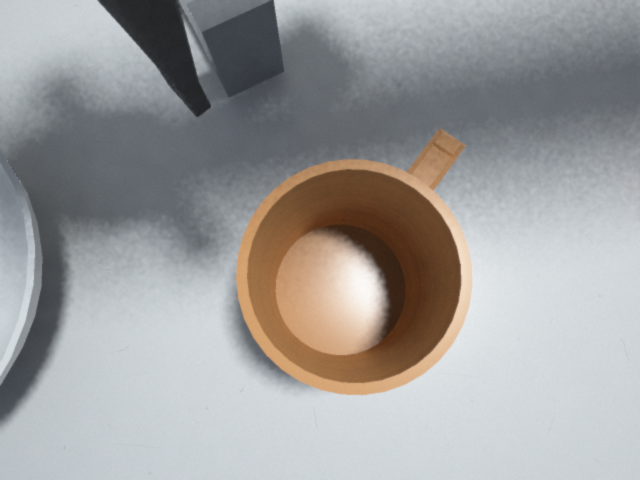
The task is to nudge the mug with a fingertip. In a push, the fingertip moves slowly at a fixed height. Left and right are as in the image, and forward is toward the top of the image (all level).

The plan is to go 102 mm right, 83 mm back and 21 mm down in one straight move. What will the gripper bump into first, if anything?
The mug
